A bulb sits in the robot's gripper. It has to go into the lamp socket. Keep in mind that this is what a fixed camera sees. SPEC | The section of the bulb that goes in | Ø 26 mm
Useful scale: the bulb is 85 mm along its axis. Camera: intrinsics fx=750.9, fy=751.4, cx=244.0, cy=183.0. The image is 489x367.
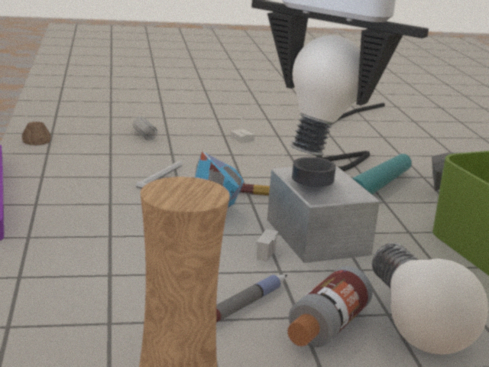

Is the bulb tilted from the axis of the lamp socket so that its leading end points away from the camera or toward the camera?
Toward

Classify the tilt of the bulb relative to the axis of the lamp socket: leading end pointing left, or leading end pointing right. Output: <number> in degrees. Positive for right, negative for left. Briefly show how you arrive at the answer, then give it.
Leading end at (306, 151)
50 mm back along its center line: (327, 84)
If it were straight, that would be at (313, 84)
The difference has a component of 13.9 px right
At about 1.41 px/mm, that's 13.9 / 1.41 = 9.9 mm
Its back end leans asin(9.9 / 50) = 11° that way, so its leading end points left
Answer: -11

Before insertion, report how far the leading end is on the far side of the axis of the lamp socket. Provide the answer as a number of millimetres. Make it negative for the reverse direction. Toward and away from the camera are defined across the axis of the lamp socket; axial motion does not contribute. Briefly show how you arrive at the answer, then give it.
Leading end at (306, 151), lamp socket at (314, 164)
Gap along the axis ≈ 11.3 mm
Pushed straight in, it lands at (304, 165)
Its miss has a component of 2.0 px toward the camera
Scale that way ≈ 0.47 px/mm
Offset = 2.0 / 0.47 = 4.3 mm
Answer: -4.3

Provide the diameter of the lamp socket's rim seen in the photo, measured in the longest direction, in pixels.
36

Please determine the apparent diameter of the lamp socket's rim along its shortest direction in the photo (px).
12

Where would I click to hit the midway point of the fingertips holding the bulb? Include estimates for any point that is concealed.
(325, 95)

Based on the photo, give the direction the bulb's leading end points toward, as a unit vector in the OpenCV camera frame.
[-0.28, 0.94, 0.19]

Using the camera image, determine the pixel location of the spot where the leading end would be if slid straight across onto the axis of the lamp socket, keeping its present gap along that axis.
(316, 150)
